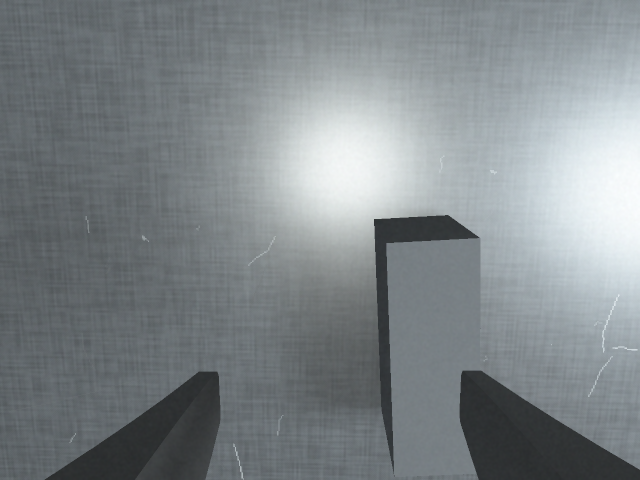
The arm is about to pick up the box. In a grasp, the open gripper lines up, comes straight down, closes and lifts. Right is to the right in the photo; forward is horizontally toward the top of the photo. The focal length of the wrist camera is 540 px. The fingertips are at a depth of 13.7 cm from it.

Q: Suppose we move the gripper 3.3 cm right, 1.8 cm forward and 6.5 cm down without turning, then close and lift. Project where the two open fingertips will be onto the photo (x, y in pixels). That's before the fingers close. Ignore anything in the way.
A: (341, 265) and (509, 264)

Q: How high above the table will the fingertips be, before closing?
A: 4.0 cm

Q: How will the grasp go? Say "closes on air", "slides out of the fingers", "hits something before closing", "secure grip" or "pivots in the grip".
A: secure grip

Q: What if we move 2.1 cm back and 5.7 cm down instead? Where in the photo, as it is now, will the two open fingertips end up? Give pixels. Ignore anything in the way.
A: (252, 373) and (419, 372)

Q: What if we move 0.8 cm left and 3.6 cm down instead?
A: (215, 340) and (406, 340)
